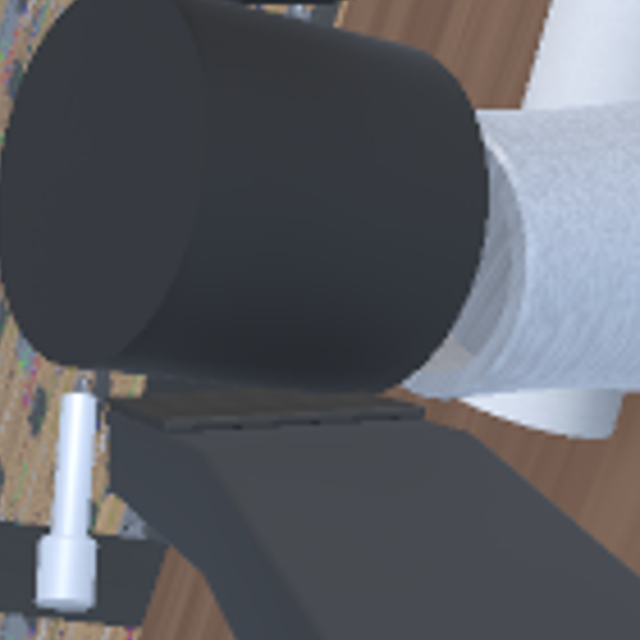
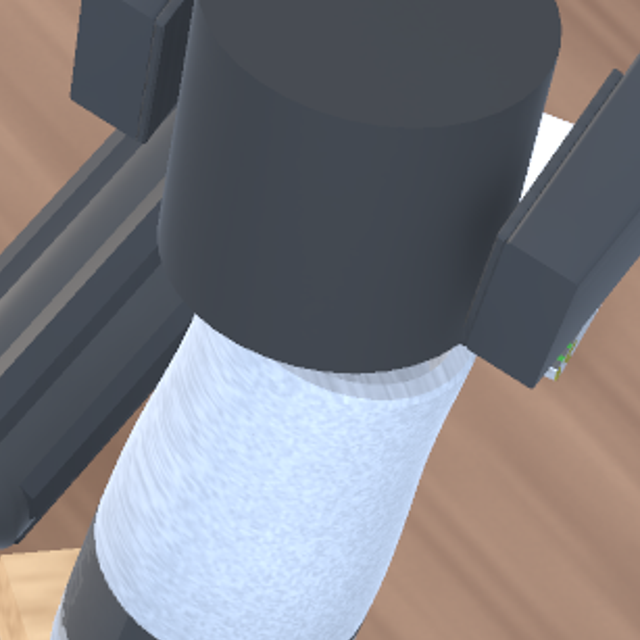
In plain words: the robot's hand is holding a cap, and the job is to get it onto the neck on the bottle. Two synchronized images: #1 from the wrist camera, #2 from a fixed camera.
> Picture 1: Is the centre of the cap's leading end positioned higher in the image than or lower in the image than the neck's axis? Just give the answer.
Higher
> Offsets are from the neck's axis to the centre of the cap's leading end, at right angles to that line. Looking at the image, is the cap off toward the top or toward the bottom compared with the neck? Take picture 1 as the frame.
It's off toward the top of the image.
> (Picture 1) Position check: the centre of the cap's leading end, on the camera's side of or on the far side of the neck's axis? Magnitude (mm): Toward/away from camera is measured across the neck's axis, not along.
Far side, 2.1 mm
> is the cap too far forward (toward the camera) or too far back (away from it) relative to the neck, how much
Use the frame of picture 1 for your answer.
too far back, 2.1 mm
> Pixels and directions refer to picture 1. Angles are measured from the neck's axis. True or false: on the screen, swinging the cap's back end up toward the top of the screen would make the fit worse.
True
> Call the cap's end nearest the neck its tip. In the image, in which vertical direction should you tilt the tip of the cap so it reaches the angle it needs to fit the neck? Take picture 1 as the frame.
Up
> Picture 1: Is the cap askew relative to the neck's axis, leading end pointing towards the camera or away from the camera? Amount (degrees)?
Away, 1°
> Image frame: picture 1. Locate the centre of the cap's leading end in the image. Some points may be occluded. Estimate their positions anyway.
(366, 219)
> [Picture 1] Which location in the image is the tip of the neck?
(428, 254)
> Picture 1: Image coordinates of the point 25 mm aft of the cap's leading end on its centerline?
(123, 177)
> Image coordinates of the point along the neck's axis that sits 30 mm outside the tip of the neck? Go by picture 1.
(136, 268)
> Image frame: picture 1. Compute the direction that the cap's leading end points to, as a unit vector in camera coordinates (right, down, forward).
[0.81, 0.13, 0.57]
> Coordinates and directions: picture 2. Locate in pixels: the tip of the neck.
(352, 295)
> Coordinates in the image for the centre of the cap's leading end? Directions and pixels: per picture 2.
(327, 254)
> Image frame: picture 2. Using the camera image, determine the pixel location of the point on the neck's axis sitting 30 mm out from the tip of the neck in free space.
(457, 62)
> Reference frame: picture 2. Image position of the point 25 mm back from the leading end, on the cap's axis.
(374, 33)
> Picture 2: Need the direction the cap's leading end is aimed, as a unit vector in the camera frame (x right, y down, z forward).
[-0.13, 0.62, 0.77]
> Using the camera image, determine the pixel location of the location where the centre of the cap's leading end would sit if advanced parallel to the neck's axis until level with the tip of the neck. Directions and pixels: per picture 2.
(311, 290)
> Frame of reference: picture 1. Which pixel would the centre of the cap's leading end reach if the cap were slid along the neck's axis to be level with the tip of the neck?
(410, 218)
